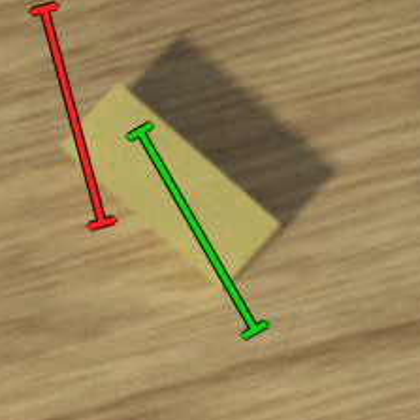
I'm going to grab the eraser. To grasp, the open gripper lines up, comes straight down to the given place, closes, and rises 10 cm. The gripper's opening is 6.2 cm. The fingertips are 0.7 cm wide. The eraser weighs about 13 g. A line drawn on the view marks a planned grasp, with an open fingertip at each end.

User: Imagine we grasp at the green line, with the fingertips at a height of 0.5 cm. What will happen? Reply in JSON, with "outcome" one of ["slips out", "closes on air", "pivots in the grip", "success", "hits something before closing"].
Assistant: {"outcome": "hits something before closing"}
